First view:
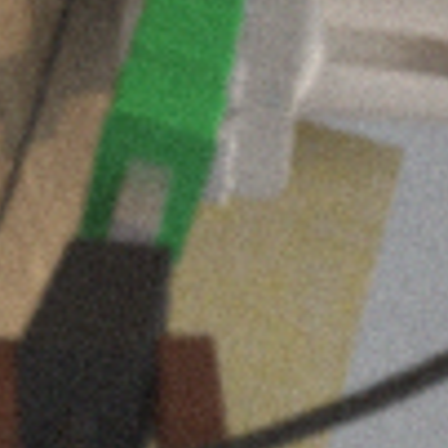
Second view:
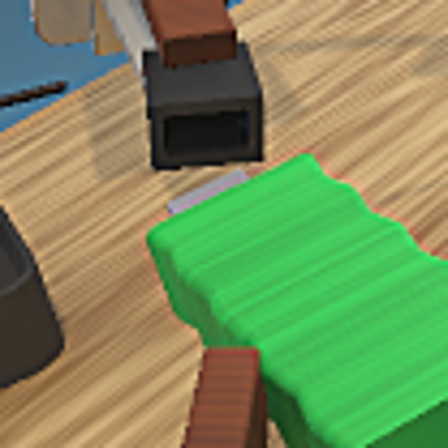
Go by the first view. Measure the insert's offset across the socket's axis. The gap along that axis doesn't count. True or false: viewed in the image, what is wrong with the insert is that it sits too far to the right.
False

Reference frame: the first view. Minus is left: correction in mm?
1.8 mm

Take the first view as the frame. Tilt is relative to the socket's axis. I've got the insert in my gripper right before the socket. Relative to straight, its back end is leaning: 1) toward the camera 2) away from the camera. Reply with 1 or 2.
1

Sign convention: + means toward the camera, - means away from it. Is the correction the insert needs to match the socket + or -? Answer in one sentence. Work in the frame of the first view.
The correction is +.
